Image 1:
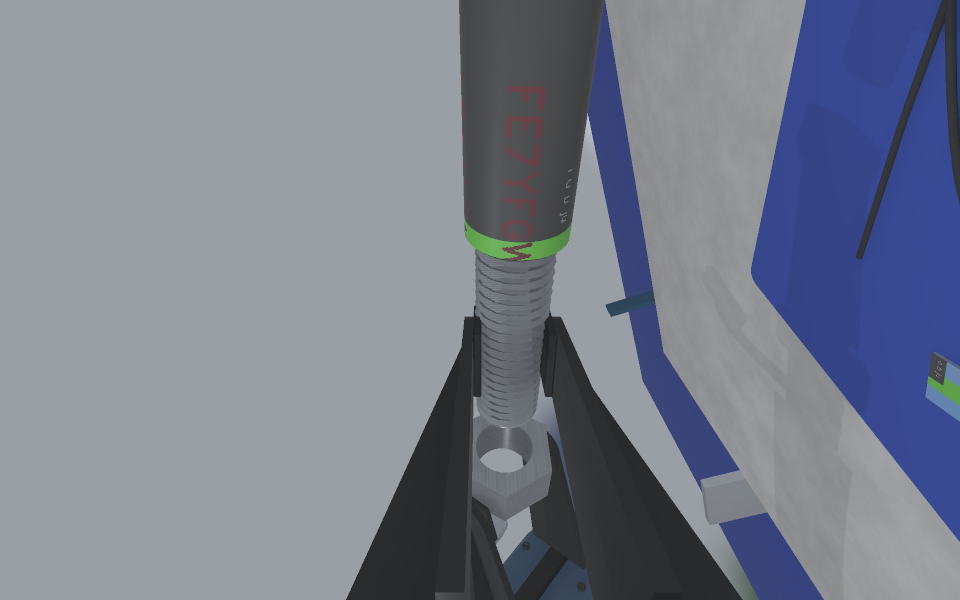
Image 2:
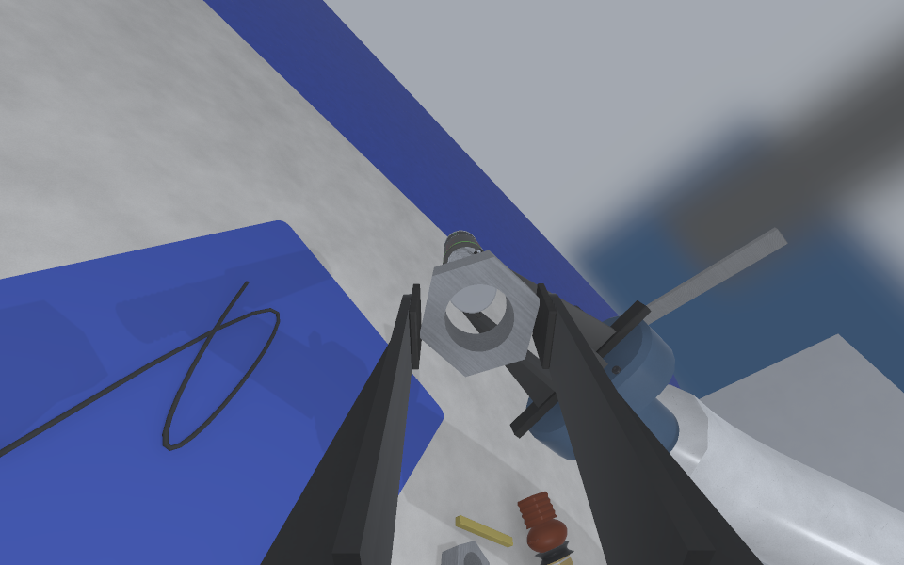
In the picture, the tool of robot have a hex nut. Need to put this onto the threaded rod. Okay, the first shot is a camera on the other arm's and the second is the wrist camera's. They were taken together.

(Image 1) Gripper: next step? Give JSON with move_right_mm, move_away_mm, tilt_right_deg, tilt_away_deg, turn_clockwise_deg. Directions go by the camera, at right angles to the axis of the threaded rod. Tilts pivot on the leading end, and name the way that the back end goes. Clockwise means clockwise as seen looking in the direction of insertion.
{"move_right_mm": 0.0, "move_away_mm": 0.0, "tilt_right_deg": 0, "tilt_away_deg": 0, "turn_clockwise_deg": 0}
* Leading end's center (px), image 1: [504, 446]
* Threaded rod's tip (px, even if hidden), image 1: [506, 404]
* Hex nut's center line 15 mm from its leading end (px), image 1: [503, 465]
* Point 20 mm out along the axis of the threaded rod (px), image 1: [504, 434]
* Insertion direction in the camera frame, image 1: [0.00, -0.78, -0.63]
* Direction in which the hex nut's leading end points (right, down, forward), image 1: [0.00, -0.78, -0.63]
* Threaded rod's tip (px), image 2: [471, 289]
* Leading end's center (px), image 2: [475, 304]
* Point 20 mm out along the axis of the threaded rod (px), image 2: [474, 299]
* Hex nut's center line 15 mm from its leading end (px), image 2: [478, 314]
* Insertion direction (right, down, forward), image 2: [-0.01, -0.19, 0.98]
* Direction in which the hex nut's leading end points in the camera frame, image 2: [-0.01, -0.19, 0.98]
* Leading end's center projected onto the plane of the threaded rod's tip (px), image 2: [471, 289]
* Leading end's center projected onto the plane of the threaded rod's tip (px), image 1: [506, 404]
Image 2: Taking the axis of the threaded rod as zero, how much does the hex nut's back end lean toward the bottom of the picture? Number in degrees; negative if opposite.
0
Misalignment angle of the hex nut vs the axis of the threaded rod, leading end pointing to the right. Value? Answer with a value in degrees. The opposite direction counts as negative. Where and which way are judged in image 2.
0
